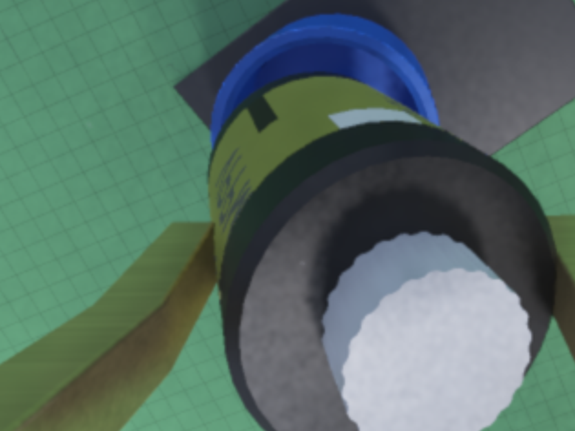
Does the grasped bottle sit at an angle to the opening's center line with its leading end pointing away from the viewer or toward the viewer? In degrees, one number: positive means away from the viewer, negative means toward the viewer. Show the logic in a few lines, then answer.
Leading end at (313, 171)
50 mm back along its center line: (366, 250)
If it were straight, that would be at (282, 266)
The difference has a component of 33.2 px toward the viewer
At about 4.94 px/mm, that's 33.2 / 4.94 = 6.7 mm
Its back end leans asin(6.7 / 50) = 8° that way, so its leading end points away from the viewer
So: 8
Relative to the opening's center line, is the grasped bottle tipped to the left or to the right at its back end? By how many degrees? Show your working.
Leading end at (313, 171)
50 mm back along its center line: (366, 250)
If it were straight, that would be at (282, 266)
The difference has a component of 74.8 px to the right
At about 5.41 px/mm, that's 74.8 / 5.41 = 13.8 mm
Its back end leans asin(13.8 / 50) = 16° that way, so its leading end points to the left
So: 16 deg right
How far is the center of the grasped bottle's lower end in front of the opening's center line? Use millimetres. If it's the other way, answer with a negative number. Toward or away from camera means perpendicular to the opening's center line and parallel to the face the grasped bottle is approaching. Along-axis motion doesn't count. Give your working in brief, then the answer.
Leading end at (313, 171), opening at (325, 141)
Gap along the axis ≈ 17.5 mm
Pushed straight in, it lands at (320, 150)
Its miss has a component of 10.7 px away from the viewer
Scale that way ≈ 3.29 px/mm
Offset = 10.7 / 3.29 = 3.3 mm
So: -3.3
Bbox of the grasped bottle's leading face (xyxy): [215, 78, 402, 260]
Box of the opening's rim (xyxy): [227, 44, 423, 231]
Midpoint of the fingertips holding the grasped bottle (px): (375, 247)
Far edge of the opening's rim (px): (297, 226)
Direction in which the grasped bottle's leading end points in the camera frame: [-0.31, -0.19, 0.93]
